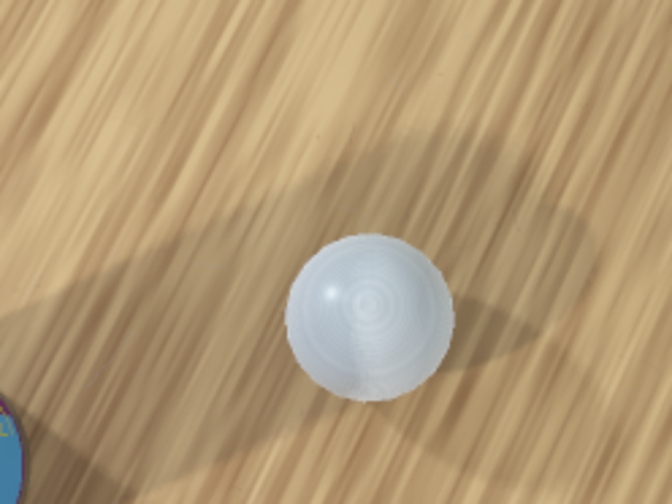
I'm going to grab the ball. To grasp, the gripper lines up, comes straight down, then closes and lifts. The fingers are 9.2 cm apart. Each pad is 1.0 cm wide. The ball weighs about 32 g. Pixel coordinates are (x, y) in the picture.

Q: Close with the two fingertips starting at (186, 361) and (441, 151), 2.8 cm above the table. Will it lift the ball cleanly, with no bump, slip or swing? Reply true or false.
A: false
